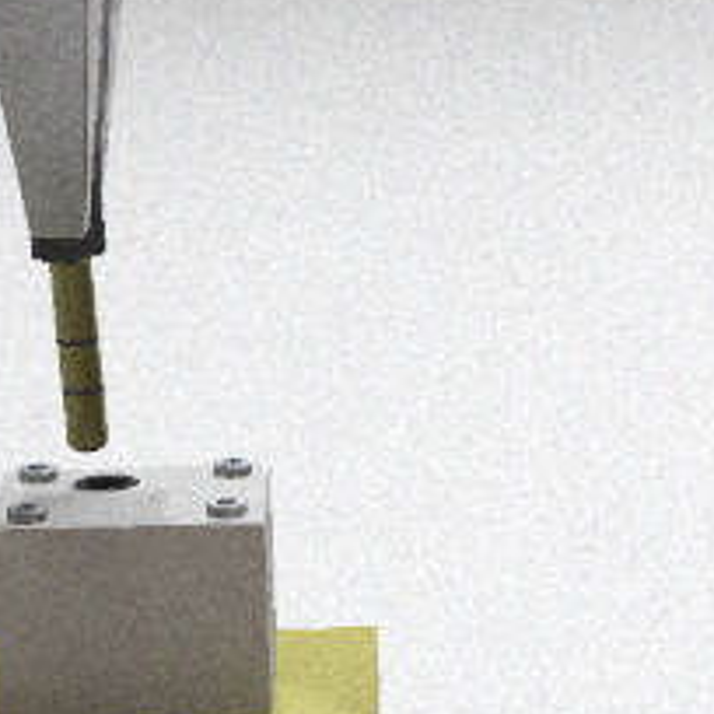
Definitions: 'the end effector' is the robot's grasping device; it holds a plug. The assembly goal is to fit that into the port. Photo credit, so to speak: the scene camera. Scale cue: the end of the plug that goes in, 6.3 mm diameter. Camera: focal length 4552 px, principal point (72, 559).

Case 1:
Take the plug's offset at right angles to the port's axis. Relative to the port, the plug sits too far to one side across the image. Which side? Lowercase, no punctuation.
left
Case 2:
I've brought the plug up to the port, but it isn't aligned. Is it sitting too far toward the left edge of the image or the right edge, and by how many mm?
The left edge, 2 mm
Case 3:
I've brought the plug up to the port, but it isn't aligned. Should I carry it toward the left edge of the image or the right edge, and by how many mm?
The right edge, 2 mm
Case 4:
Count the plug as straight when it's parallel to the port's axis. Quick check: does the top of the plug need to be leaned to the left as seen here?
No.
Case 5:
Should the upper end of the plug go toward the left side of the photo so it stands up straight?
No
